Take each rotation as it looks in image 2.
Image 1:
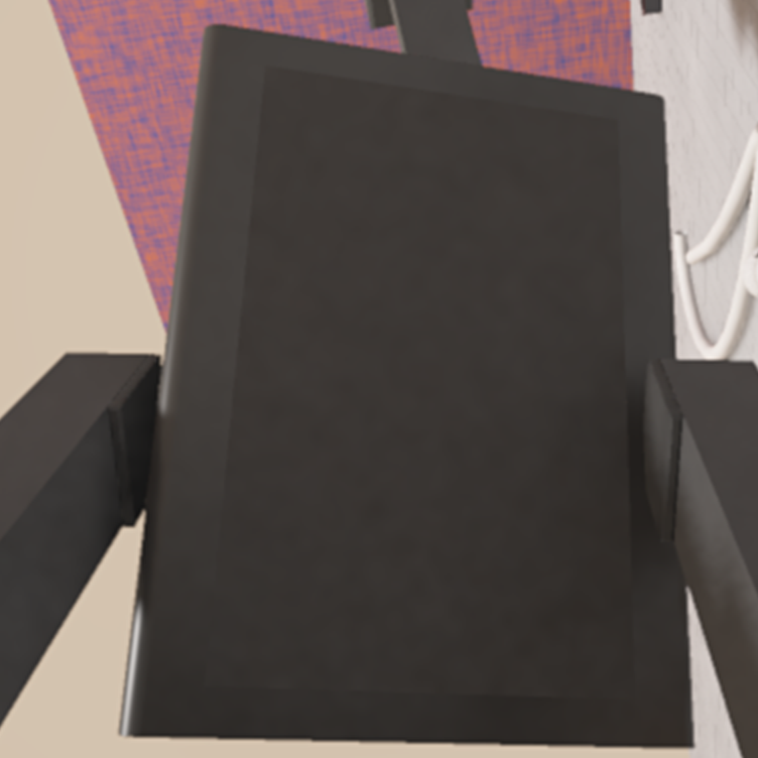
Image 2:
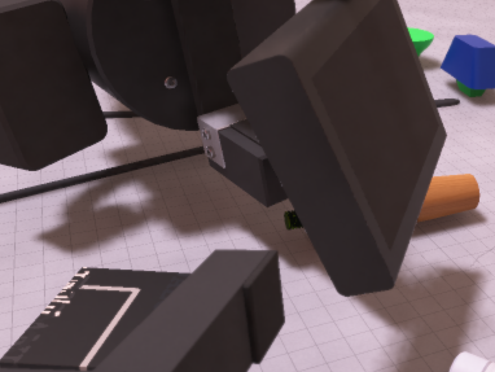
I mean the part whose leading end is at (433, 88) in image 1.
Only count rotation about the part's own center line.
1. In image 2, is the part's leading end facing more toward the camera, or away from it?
Toward
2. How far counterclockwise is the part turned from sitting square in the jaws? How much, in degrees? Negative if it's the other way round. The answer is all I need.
18
